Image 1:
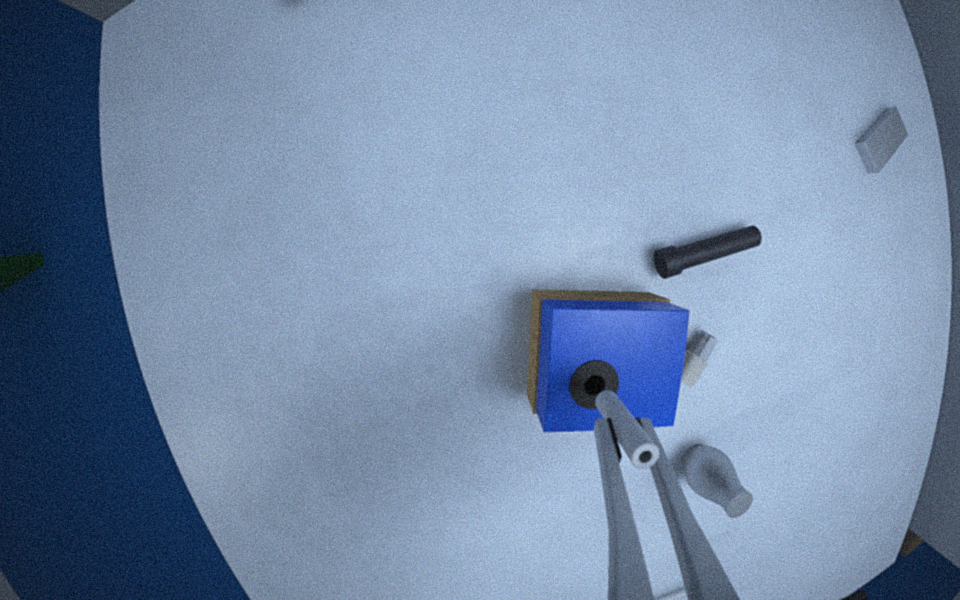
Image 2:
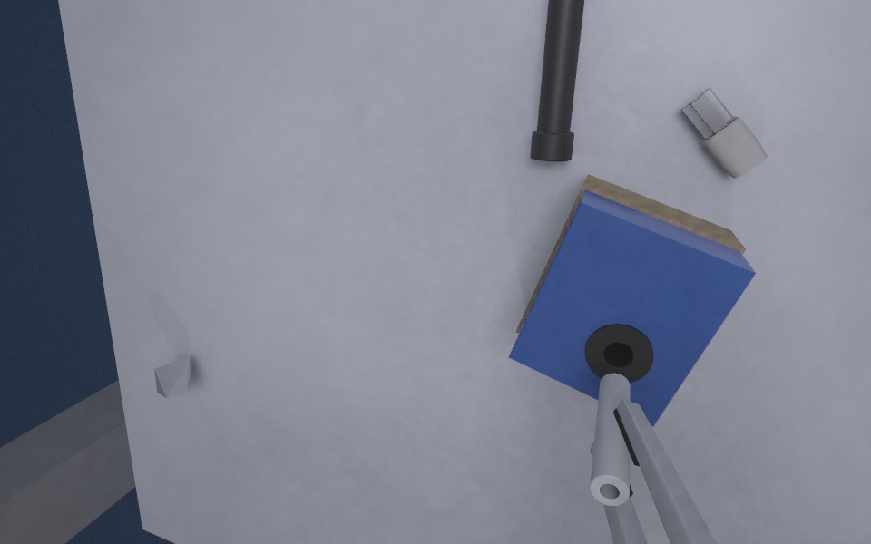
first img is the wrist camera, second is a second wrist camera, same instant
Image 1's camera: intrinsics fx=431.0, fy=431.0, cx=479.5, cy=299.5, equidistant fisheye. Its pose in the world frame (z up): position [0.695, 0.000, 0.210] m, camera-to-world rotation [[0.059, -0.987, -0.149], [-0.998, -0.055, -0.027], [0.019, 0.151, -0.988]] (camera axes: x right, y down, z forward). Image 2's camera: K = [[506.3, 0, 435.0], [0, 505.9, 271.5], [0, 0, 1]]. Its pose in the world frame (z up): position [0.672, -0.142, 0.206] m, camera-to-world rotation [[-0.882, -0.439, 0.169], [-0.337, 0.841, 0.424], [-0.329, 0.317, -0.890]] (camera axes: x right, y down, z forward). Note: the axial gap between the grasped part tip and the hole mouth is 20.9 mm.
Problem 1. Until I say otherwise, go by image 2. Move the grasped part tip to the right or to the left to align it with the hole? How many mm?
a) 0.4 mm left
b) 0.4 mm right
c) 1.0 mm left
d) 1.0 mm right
d
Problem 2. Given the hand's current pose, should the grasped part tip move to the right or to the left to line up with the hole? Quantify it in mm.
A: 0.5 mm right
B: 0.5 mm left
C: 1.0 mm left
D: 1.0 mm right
D
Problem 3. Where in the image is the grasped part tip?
[614, 385]
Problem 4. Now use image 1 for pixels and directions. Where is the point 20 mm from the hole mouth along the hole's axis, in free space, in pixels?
[607, 401]
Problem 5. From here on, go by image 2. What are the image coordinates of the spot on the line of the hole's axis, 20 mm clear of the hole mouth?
[618, 383]
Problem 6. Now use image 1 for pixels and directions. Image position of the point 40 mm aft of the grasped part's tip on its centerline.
[637, 444]
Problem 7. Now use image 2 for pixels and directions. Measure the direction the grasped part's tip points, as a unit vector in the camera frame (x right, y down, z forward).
[0.34, -0.34, 0.88]
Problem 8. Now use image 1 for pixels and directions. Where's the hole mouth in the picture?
[594, 385]
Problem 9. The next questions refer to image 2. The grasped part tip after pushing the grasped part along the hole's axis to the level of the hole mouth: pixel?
[615, 356]
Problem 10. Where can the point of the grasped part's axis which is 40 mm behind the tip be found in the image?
[610, 467]
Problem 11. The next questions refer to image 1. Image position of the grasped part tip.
[606, 401]
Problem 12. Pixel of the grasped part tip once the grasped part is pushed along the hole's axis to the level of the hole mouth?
[593, 384]
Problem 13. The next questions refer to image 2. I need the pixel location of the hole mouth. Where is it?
[618, 355]
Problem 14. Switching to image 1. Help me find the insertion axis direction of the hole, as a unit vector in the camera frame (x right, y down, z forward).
[-0.02, -0.15, 0.99]
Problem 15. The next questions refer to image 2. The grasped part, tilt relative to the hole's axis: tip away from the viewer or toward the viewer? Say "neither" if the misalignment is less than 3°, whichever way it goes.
neither
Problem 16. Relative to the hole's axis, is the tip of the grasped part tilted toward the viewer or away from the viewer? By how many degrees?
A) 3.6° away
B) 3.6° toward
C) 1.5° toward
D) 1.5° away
C
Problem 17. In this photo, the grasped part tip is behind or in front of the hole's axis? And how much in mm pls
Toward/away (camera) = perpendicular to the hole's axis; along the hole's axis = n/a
behind, 0.5 mm
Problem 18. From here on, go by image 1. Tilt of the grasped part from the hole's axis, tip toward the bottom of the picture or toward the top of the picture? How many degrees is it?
down, 0.1°
